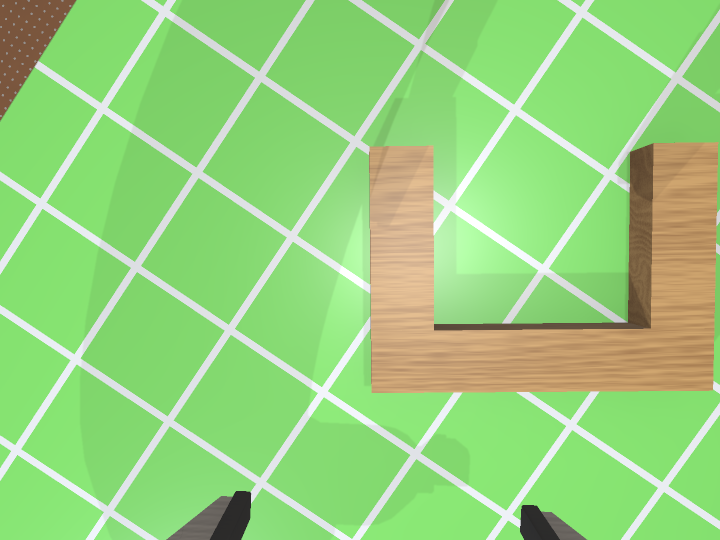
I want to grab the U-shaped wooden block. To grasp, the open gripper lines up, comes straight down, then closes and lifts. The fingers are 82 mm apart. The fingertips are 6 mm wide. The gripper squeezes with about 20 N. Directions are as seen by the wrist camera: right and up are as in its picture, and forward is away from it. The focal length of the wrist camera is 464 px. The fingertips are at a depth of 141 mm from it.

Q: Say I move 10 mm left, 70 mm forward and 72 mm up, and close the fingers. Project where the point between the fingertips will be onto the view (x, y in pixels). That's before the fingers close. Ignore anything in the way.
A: (354, 273)

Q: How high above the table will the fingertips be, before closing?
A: 8 mm

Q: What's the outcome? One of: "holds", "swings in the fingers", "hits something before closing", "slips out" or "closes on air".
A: holds
